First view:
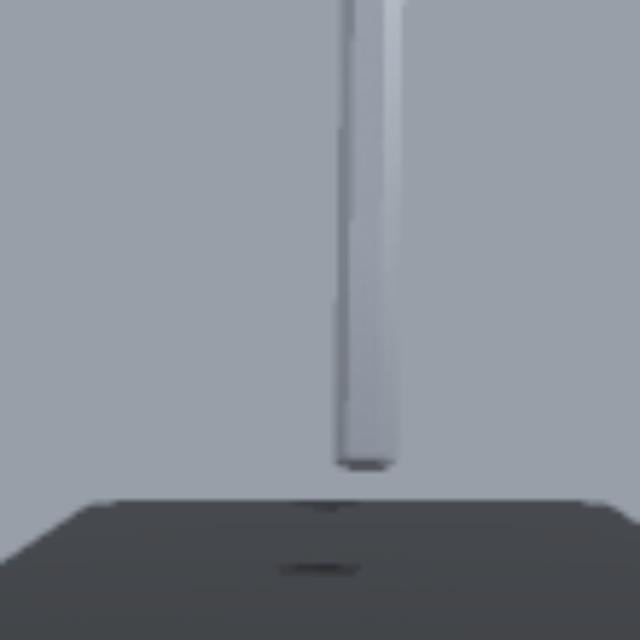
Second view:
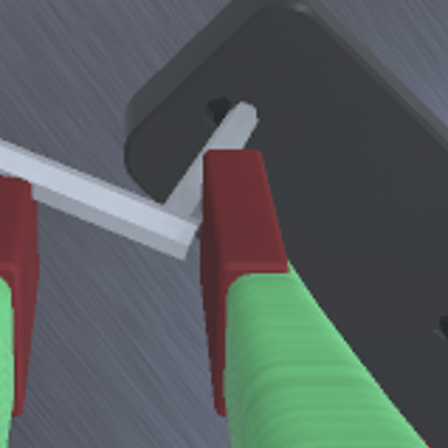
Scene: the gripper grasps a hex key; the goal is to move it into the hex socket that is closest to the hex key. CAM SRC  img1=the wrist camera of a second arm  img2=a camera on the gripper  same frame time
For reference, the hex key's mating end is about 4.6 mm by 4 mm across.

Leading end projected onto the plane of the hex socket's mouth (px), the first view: [365, 507]
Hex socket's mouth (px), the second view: [220, 112]
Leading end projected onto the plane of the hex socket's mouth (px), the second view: [242, 109]
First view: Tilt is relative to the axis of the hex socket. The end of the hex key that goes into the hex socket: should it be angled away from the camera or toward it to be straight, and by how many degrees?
Away from the camera, 16°
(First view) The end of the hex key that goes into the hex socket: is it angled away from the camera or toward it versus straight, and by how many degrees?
Toward the camera, 16°
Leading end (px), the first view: [365, 466]
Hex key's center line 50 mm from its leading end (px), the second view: [202, 181]
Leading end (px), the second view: [243, 115]
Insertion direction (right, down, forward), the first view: [0.00, 1.00, 0.09]
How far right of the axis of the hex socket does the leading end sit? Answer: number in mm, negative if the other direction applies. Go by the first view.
2.8
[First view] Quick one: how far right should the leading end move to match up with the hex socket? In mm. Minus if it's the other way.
-2.8
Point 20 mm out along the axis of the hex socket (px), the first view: [326, 230]
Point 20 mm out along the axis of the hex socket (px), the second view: [229, 161]
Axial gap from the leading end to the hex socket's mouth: 3.0 mm
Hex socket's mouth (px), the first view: [326, 505]
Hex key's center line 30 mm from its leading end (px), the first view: [370, 73]
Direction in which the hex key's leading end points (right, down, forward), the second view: [0.17, -0.17, 0.97]
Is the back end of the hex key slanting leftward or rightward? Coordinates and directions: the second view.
It slants leftward.
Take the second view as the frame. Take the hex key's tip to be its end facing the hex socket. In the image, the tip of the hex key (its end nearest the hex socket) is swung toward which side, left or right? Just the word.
right
